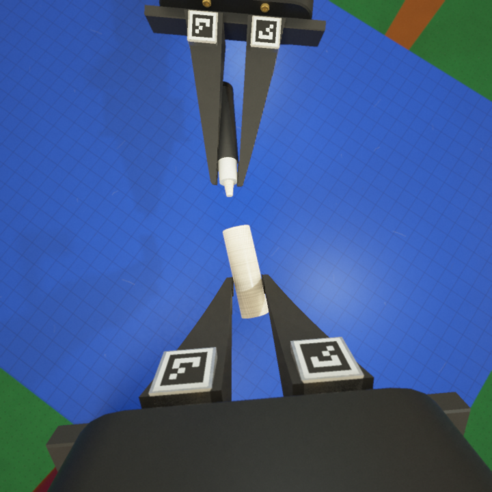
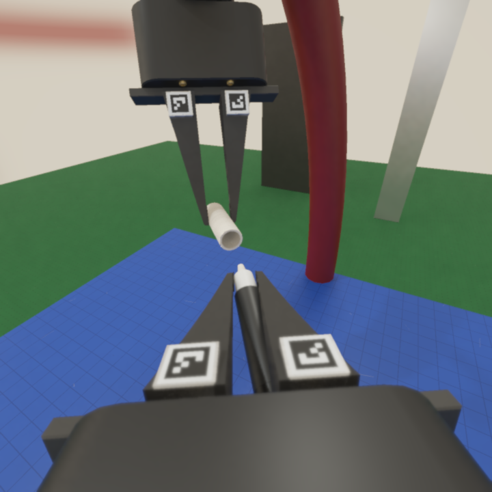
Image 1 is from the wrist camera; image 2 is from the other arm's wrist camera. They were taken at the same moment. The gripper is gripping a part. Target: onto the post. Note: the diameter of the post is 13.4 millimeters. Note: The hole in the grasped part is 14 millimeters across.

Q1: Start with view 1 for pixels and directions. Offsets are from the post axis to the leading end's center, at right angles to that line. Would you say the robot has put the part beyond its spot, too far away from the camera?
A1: No
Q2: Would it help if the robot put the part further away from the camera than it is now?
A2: Yes
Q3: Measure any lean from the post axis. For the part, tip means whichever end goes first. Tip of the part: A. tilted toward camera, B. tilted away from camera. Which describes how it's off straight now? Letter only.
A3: A
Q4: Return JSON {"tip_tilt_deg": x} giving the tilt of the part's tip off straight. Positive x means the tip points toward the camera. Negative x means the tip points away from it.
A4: {"tip_tilt_deg": 8}
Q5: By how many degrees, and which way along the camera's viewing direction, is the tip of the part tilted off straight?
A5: 8° toward the camera
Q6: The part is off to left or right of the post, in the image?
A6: Right
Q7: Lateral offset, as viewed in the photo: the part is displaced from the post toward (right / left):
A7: Right
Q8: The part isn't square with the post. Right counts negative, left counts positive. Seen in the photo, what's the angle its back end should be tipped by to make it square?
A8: 9°
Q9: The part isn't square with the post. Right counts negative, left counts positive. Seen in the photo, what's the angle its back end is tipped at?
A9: -9°
